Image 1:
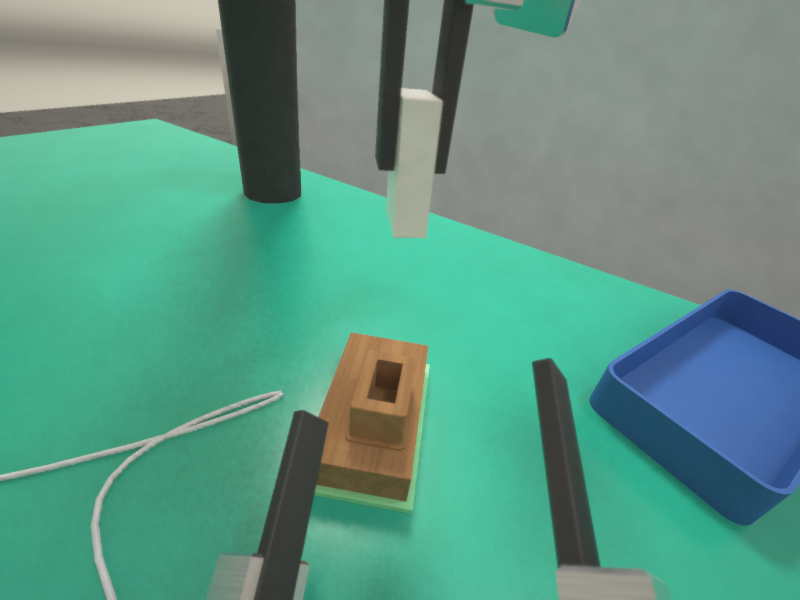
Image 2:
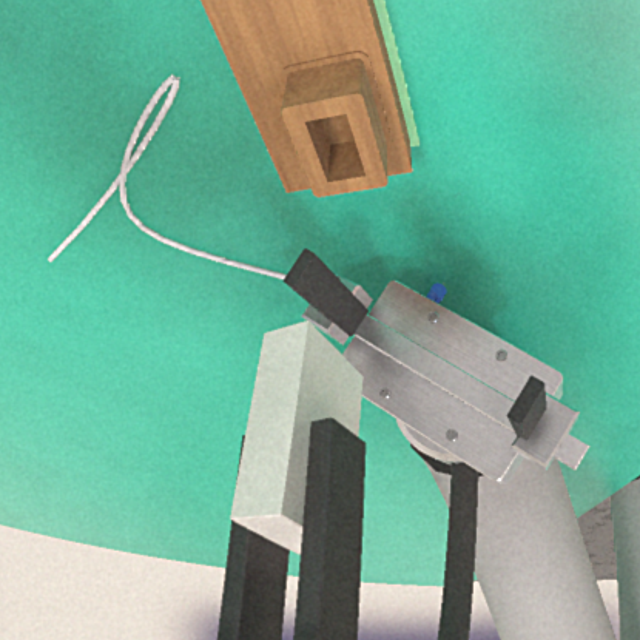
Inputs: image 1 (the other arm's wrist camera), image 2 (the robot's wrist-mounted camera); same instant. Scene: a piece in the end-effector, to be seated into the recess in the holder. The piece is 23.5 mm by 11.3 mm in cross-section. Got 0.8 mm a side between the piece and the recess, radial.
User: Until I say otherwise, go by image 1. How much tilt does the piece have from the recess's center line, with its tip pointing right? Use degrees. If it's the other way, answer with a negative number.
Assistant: 2
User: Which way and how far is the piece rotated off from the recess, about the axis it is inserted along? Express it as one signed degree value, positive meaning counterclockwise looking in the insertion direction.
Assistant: +16°
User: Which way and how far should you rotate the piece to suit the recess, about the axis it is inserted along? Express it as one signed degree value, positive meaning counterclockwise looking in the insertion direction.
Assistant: -16°
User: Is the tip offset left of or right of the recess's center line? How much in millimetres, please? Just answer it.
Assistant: 0.4 mm right
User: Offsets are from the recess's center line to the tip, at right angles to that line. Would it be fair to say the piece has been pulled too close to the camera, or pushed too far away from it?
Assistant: pushed
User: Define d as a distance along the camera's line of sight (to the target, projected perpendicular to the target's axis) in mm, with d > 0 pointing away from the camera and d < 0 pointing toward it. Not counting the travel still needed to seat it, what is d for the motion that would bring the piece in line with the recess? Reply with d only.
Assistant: -4.6
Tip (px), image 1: (404, 224)
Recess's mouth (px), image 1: (385, 380)
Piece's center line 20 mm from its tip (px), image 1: (409, 168)
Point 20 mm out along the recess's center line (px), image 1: (389, 348)
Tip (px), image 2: (315, 354)
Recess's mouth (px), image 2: (336, 149)
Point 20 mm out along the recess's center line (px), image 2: (333, 193)
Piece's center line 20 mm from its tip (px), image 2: (305, 435)
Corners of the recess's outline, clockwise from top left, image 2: (304, 121), (346, 113), (366, 176), (327, 182)
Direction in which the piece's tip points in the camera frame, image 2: [0.12, -0.77, 0.63]
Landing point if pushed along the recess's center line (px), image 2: (332, 138)
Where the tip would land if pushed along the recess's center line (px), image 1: (387, 373)
